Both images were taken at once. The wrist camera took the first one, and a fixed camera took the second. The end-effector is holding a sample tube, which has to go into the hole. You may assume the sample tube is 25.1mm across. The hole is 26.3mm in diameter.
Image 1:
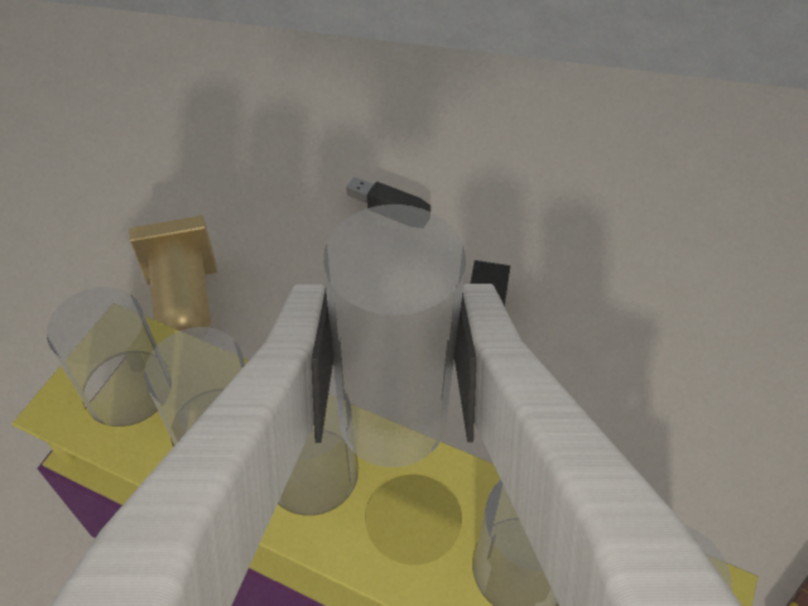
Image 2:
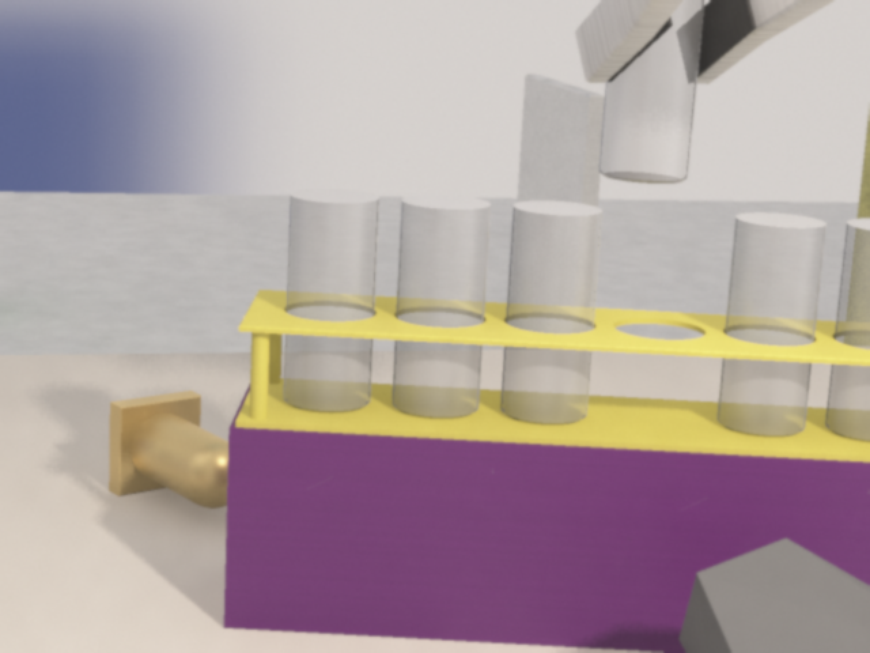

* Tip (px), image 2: x=642, y=177
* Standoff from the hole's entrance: 42.4 mm
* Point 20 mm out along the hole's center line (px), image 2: x=665, y=259

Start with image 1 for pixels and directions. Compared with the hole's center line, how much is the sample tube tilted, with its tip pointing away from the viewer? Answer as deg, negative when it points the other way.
0.0
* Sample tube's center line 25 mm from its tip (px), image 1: x=393, y=362
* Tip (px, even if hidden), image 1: x=392, y=419
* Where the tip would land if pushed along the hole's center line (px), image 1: x=393, y=493

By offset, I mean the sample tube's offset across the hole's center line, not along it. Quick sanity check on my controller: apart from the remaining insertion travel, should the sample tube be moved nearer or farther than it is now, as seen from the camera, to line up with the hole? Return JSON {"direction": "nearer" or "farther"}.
{"direction": "nearer"}

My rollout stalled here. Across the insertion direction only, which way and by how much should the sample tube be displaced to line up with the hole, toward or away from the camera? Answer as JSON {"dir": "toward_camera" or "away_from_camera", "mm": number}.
{"dir": "toward_camera", "mm": 6.6}
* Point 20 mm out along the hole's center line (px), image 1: x=414, y=486
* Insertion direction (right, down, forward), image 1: [-0.01, 0.59, 0.81]

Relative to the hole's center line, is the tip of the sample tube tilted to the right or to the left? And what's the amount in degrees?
0.6° left

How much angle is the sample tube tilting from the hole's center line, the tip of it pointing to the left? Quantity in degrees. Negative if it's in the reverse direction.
0.6
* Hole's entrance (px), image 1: x=413, y=516
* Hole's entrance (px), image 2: x=659, y=328
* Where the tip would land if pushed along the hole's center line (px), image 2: x=630, y=324

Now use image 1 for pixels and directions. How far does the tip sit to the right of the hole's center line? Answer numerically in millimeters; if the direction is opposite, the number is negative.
-5.6

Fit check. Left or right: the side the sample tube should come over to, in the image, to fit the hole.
Right

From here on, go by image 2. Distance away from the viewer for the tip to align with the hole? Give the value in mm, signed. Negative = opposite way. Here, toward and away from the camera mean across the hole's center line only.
-2.7

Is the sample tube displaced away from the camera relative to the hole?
Yes

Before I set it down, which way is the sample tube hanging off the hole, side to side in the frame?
Left
